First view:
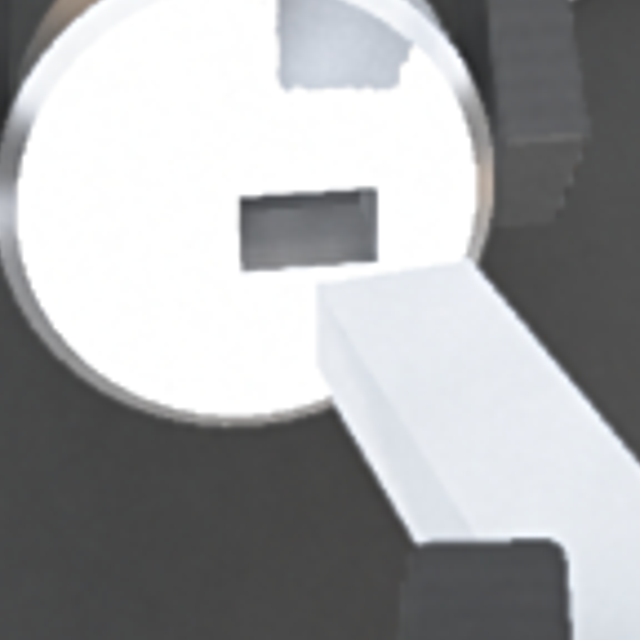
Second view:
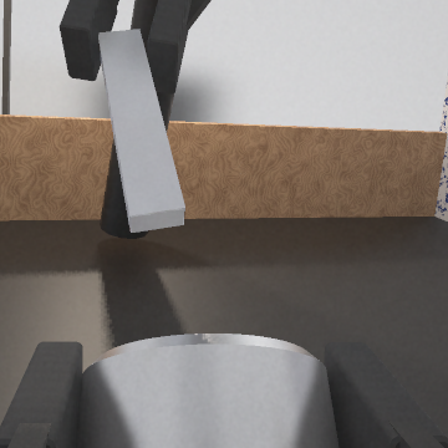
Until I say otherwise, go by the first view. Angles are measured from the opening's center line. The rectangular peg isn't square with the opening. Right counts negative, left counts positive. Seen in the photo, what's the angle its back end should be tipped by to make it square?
10°
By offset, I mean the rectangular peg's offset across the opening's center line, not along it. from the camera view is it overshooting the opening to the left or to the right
to the right
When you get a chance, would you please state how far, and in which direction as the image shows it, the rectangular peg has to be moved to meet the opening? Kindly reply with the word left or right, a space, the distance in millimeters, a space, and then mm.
left 5 mm
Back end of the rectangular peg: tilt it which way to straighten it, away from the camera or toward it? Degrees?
Toward the camera, 7°
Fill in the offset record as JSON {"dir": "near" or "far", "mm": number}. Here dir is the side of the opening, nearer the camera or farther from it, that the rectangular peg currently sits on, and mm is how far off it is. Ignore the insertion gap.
{"dir": "near", "mm": 3}
